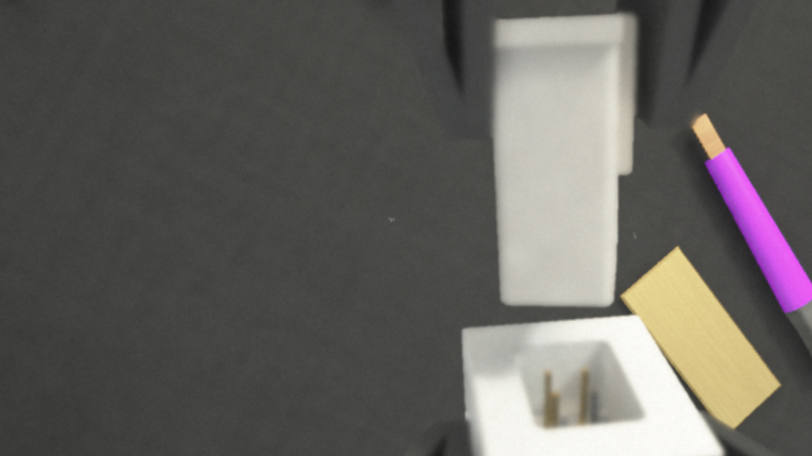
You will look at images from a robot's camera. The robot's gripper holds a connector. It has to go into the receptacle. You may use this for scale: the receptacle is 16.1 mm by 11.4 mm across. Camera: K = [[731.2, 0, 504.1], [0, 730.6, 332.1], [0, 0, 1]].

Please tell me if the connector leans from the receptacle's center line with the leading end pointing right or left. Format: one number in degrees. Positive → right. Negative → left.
+2.4
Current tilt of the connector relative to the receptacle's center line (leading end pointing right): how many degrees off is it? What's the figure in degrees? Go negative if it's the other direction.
+2.4
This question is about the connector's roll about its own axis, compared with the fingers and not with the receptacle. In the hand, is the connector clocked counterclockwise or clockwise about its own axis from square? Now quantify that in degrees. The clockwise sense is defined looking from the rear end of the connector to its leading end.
Clockwise, 20.6 degrees
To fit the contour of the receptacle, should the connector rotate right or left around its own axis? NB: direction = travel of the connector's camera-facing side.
Right
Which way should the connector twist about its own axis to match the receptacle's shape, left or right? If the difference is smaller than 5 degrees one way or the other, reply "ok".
Right
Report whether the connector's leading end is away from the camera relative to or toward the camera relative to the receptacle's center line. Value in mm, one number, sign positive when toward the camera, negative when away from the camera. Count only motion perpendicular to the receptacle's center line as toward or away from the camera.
-5.3
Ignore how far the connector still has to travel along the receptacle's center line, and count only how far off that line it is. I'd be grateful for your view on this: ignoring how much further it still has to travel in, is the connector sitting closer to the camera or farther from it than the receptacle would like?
farther
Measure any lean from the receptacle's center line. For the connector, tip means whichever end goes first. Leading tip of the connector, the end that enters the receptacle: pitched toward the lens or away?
Toward the lens
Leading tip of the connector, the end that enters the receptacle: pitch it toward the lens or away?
Away
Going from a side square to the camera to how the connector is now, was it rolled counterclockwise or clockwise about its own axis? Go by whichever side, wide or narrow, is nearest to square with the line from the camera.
Clockwise
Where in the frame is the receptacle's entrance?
(575, 380)
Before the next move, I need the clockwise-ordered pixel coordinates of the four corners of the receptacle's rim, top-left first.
(511, 345), (608, 338), (650, 420), (535, 431)
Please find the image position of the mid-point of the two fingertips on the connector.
(556, 112)
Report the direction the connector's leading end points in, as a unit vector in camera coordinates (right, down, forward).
[0.04, 0.92, 0.39]
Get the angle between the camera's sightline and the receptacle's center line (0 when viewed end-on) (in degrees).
56.4 degrees
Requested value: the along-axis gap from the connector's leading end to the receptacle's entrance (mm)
9.2 mm
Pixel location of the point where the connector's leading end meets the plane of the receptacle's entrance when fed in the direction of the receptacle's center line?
(560, 353)
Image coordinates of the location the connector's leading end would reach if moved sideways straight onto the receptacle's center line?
(578, 303)
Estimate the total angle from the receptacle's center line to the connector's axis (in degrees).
6.9 degrees
